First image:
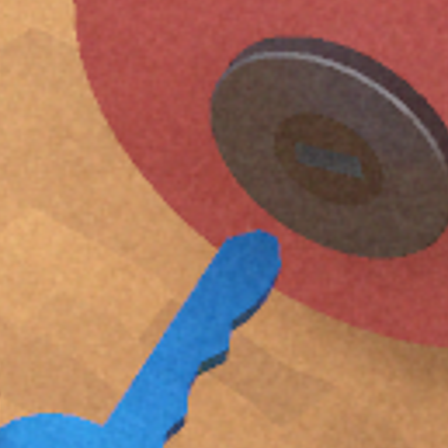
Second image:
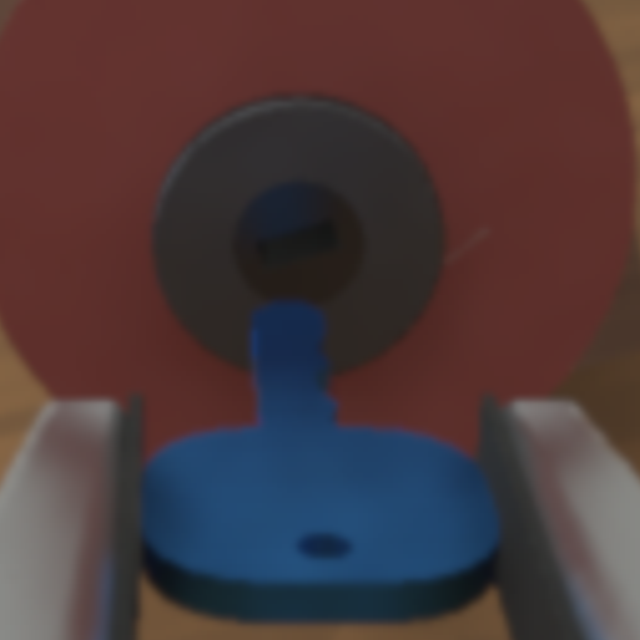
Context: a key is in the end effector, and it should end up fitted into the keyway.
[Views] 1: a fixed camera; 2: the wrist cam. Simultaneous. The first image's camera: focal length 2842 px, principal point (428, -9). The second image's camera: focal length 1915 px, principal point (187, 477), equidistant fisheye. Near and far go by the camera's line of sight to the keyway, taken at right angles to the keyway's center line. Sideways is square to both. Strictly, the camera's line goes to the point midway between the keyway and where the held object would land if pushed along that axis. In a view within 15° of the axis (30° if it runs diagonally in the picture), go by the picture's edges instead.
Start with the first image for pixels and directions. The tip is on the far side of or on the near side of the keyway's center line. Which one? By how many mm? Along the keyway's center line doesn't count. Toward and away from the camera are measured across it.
3.3 mm to the far side
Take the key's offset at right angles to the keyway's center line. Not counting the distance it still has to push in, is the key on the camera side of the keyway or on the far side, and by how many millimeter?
On the far side, 3.3 mm.
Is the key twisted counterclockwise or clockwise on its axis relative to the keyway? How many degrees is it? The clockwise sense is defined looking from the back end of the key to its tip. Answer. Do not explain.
18 degrees clockwise
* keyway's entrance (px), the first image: (328, 159)
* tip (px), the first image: (267, 240)
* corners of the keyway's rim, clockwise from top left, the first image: (294, 141), (359, 157), (363, 178), (297, 162)
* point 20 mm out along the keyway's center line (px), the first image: (242, 287)
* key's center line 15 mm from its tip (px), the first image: (203, 340)
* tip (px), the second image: (288, 313)
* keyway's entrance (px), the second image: (298, 245)
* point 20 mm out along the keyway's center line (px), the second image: (305, 316)
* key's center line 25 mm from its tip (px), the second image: (303, 419)
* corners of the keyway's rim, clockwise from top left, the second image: (256, 242), (332, 219), (341, 247), (265, 270)
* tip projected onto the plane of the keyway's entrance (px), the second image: (285, 274)
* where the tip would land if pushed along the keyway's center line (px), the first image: (313, 172)
